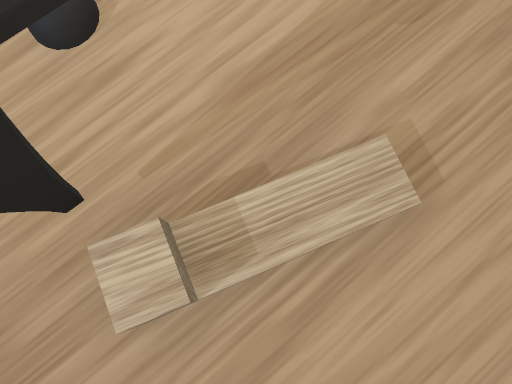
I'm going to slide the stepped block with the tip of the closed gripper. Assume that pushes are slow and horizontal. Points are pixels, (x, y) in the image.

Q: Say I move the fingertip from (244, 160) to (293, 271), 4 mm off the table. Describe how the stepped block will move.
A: It slides, and turns clockwise by about 40° (seen from above).
